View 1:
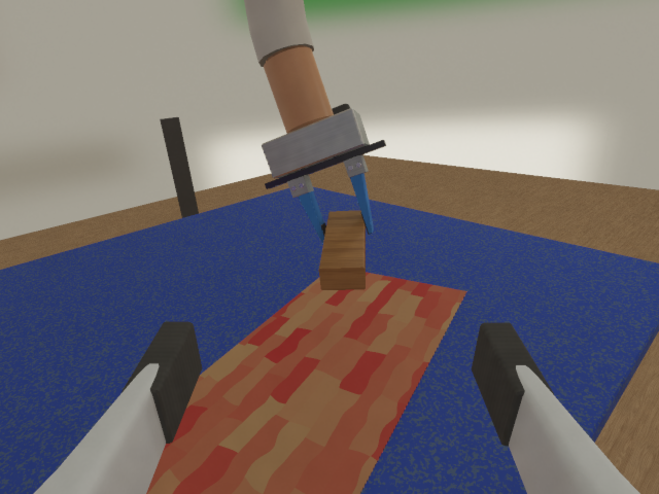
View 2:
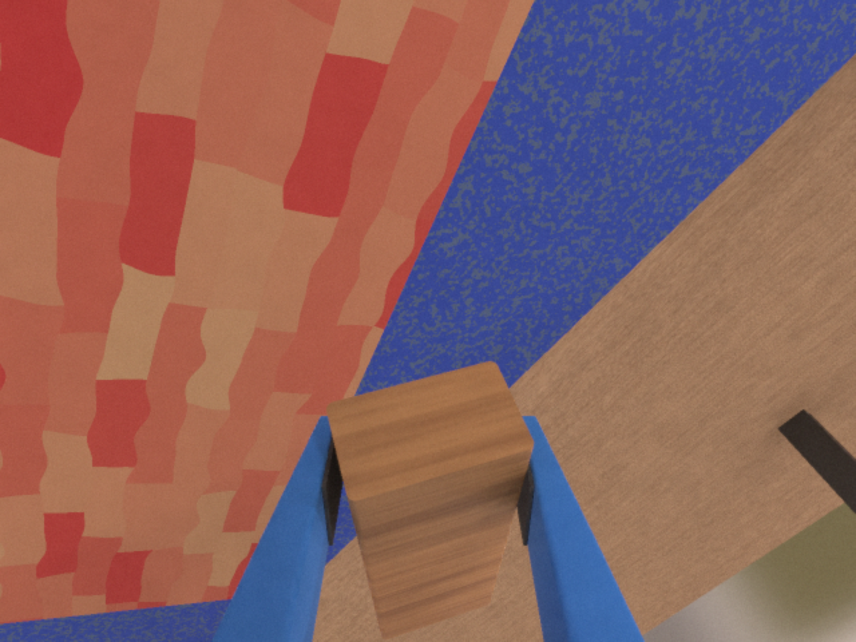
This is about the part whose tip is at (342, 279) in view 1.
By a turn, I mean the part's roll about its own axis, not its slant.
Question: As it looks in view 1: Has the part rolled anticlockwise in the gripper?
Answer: no

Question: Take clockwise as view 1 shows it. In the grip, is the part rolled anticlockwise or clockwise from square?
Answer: clockwise

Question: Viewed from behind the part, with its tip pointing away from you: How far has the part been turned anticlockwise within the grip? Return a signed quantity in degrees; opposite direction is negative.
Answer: 17

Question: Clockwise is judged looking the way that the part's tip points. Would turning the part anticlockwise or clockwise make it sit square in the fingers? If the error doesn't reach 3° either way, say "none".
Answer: clockwise
